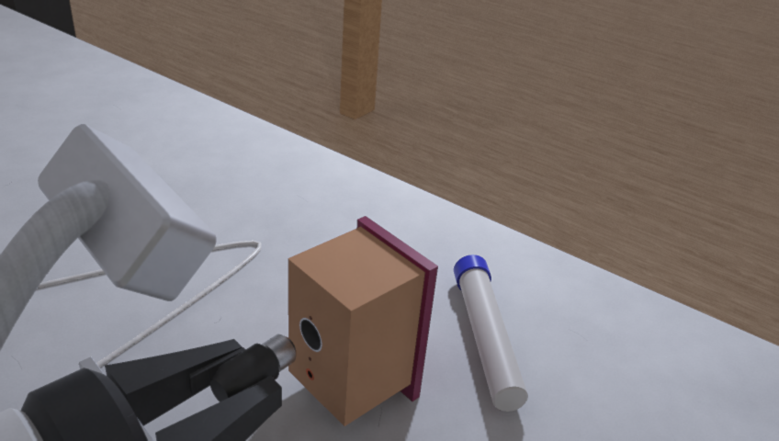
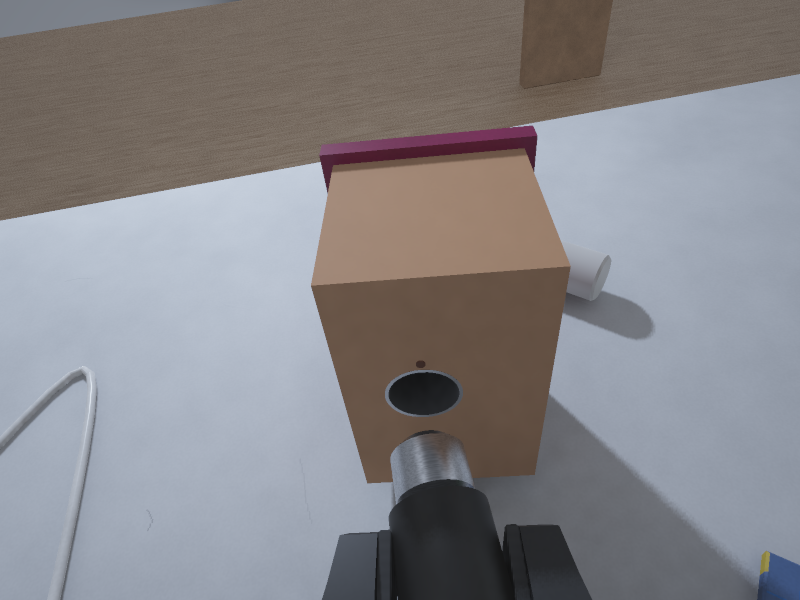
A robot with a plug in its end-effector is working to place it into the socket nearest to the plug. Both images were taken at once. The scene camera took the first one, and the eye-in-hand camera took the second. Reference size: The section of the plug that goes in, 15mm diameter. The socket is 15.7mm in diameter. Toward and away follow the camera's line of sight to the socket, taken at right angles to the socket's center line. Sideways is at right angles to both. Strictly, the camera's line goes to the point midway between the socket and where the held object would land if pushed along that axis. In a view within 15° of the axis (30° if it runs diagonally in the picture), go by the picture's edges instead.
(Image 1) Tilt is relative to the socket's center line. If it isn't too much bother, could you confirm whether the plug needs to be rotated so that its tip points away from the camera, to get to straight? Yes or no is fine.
No
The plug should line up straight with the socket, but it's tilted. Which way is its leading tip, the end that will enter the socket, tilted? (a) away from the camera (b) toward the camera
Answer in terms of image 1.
a
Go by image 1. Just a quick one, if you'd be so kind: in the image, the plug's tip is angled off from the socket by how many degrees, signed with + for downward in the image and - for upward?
-5°
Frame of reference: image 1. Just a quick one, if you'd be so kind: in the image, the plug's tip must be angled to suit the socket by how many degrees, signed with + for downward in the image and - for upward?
+5°
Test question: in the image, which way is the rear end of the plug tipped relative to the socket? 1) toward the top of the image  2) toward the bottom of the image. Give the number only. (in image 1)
2
